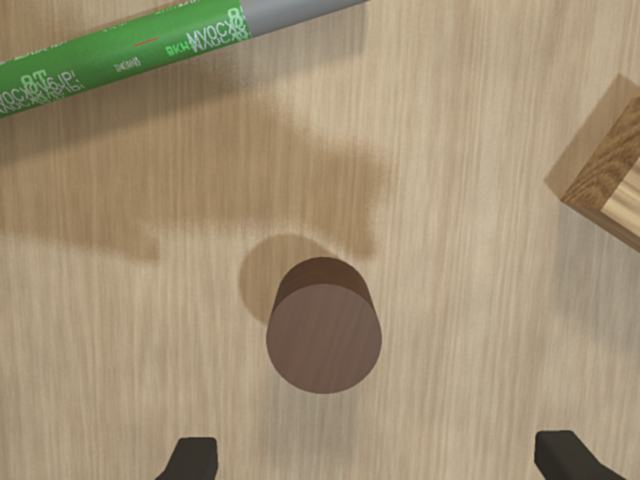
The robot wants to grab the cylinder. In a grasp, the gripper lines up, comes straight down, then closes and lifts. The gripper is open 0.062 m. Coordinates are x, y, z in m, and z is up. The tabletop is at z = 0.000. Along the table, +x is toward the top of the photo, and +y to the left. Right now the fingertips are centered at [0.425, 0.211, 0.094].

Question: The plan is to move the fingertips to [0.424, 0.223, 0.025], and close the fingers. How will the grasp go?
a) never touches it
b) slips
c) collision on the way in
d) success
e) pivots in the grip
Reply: d

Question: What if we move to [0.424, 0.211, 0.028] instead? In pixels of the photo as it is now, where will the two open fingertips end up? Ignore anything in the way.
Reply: [256, 335] and [451, 331]

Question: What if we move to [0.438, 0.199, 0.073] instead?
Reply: [284, 345] and [554, 340]
